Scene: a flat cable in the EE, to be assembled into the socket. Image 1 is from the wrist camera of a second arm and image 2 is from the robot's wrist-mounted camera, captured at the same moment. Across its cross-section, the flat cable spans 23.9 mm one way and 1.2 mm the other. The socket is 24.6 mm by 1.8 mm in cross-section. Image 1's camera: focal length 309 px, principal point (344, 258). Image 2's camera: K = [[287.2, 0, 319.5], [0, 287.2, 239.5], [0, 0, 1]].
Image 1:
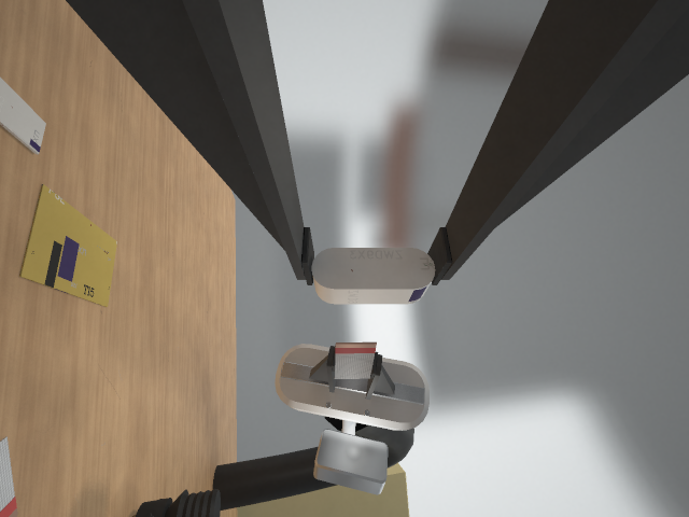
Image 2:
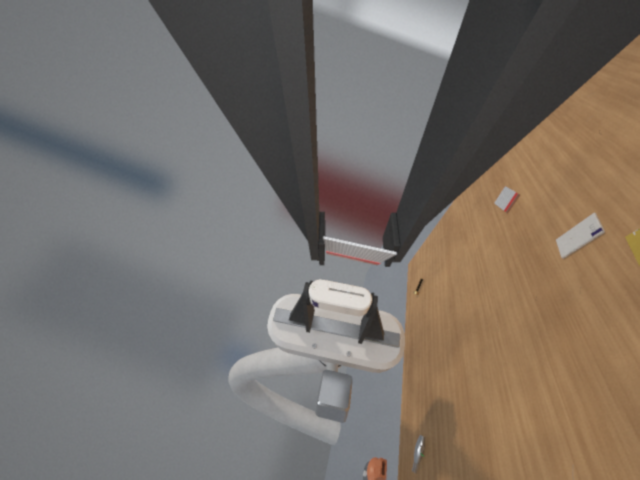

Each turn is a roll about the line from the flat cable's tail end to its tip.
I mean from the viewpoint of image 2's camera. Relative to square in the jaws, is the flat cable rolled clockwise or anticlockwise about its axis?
clockwise
